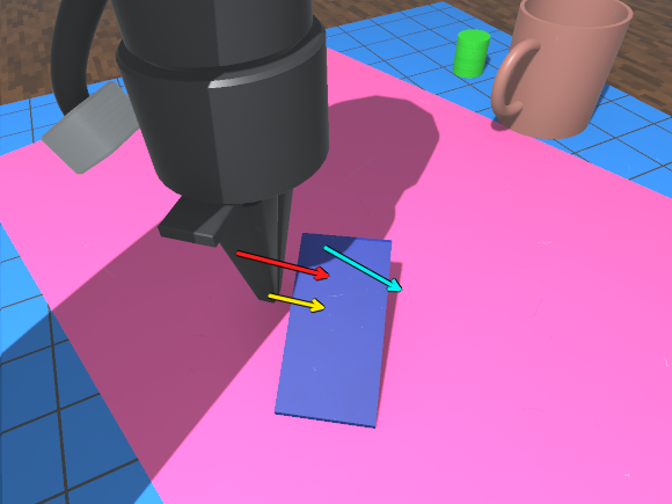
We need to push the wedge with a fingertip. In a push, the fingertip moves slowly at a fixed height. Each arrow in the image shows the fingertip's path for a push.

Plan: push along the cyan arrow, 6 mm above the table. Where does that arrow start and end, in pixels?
From (325, 247) to (399, 289)

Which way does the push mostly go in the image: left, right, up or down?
right

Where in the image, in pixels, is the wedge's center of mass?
(339, 311)

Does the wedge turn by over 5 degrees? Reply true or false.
true
